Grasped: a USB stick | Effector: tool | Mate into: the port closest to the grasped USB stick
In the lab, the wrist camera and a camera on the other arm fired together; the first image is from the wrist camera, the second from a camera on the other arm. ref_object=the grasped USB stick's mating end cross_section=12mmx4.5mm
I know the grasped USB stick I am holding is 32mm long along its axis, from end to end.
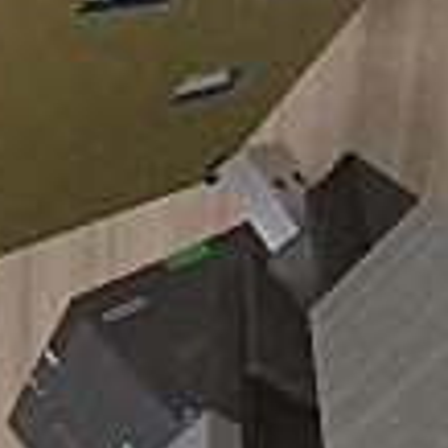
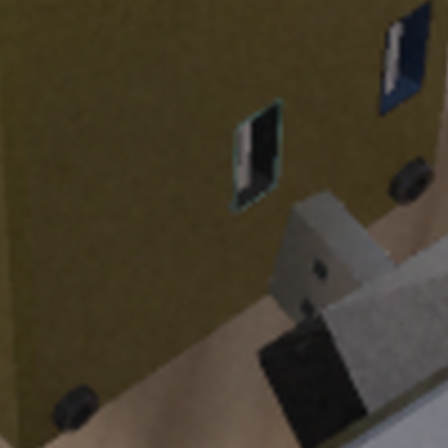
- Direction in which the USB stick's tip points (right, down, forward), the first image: [-0.58, -0.78, 0.23]
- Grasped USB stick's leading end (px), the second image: (296, 240)
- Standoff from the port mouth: 9.1 mm
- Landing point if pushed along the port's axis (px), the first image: (204, 99)
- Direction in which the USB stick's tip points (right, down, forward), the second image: [-0.60, -0.74, 0.31]

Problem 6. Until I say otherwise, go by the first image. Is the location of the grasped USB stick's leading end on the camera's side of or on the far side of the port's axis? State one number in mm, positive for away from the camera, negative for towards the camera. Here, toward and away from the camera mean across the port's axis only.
2.5

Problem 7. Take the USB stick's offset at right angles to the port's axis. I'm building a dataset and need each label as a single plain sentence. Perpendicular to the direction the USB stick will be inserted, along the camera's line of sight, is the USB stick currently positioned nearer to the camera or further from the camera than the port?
It is positioned further from the camera.

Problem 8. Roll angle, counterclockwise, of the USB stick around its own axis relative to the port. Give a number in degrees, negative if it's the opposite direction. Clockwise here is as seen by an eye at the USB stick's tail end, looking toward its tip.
-12
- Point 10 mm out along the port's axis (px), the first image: (261, 147)
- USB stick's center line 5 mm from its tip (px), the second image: (328, 276)
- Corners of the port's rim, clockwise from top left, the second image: (238, 127), (280, 100), (274, 185), (234, 212)
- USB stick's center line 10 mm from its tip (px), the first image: (298, 221)
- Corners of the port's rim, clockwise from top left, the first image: (188, 78), (253, 63), (231, 90), (166, 107)
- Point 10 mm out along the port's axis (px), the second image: (325, 224)

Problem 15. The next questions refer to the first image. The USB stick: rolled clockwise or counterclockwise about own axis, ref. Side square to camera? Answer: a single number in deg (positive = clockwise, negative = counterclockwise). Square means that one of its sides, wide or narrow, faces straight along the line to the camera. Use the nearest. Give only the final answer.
-25
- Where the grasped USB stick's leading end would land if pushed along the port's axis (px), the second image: (233, 179)
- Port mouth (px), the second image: (256, 157)
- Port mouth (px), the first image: (211, 84)
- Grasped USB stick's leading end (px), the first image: (249, 155)

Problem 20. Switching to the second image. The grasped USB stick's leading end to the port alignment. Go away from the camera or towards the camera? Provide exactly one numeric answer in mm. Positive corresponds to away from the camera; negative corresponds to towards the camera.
0.5
